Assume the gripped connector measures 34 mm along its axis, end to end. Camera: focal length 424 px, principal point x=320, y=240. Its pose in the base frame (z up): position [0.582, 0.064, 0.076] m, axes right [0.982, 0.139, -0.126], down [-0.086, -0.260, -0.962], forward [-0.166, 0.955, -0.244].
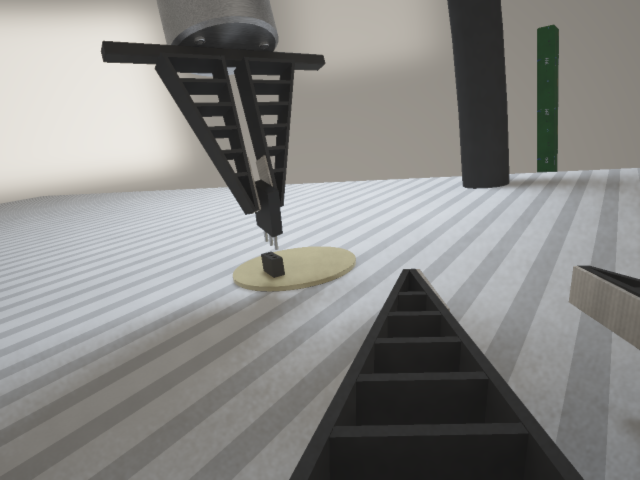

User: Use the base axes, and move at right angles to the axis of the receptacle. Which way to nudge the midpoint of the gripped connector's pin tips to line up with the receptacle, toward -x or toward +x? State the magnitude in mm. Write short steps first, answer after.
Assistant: Move to the right ≈ -1.0 mm, along [0.96, 0.29, 0.00]
Move further from the camera ≈ 10.8 mm, along [-0.29, 0.96, 0.00]
x: -1.0 × 0.96 + 10.8 × -0.29 = -4.1 mm
So: -x, 4.1 mm
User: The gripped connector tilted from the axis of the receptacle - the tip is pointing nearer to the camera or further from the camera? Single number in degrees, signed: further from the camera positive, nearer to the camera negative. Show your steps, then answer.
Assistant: If it were straight, the gripped connector would be seen about 76° from end-on
It's seen about 57° from end-on
Its top leans 76 - 57 = 19° nearer to the camera, so its tip points further from the camera
So: +19
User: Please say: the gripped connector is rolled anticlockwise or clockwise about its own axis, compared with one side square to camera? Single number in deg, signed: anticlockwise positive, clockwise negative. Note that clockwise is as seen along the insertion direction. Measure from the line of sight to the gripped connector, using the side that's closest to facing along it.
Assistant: +28
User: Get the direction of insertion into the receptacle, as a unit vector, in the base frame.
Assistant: [0.00, 0.00, -1.00]
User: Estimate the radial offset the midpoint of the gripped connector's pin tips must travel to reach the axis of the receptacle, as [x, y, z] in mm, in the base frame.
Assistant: [-4.1, 10.0, 0.0]
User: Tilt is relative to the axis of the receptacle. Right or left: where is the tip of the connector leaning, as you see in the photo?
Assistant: left
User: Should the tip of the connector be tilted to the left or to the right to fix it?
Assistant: The tip should be tilted to the right.
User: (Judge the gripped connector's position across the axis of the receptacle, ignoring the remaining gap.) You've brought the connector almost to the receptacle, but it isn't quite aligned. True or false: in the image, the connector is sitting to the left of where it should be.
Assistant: False
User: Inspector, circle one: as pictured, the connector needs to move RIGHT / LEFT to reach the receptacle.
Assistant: Left
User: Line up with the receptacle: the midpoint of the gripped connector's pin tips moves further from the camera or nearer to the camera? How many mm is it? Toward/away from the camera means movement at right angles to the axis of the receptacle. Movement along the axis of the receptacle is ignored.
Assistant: further, 10.8 mm
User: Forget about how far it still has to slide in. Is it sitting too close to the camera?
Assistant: Yes
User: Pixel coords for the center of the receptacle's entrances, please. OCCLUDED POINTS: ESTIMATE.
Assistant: x=271, y=255
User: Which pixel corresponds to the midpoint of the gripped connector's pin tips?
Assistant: x=271, y=244
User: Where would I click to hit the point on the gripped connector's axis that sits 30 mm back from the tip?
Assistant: x=265, y=194
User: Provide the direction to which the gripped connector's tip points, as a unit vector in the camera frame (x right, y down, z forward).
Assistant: [0.04, 0.84, 0.54]
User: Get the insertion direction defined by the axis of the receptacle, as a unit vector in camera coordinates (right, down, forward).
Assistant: [0.13, 0.96, 0.24]
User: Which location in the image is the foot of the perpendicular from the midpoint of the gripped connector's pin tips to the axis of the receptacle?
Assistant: x=268, y=240
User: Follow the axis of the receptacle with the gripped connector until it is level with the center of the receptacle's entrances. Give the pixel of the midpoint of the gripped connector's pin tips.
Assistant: x=274, y=260
